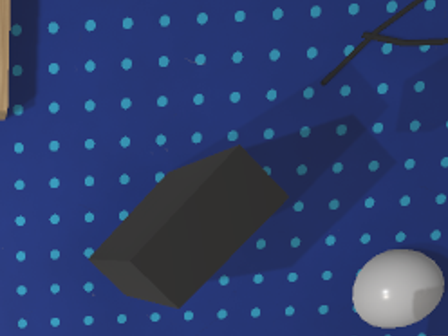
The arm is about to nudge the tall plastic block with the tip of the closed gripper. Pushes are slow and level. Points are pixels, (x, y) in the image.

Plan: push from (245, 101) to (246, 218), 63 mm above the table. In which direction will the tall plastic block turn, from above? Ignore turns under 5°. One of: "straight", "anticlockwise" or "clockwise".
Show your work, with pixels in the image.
In the image, it goes mostly down.
The center of mass is at (173, 232). Projected to the push's height, it's at (185, 231).
The push's line passes right of the center of mass.
Pushing down, right of the center of mass, turns it clockwise.
Answer: clockwise
